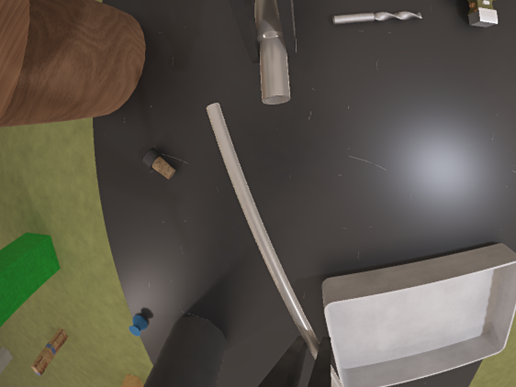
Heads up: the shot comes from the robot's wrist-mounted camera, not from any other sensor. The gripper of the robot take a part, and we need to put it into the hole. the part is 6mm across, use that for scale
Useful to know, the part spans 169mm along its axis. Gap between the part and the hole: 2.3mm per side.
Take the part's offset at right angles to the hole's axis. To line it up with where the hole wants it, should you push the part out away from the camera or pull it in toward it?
Push out
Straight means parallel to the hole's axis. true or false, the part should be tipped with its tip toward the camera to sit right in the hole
false
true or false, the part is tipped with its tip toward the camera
true
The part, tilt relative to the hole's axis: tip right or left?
Left
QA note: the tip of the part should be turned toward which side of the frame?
Right
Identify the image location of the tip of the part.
[212, 105]
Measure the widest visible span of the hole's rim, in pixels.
22 px
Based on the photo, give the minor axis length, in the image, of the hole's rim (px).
7 px
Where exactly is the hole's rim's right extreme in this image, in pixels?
[287, 99]
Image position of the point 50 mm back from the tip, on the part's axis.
[251, 213]
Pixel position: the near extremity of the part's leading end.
[211, 104]
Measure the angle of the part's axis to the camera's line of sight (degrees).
73°
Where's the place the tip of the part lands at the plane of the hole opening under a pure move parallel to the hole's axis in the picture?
[212, 99]
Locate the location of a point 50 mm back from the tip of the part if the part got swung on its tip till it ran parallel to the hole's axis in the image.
[223, 221]
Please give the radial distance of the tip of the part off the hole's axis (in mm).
31.0 mm
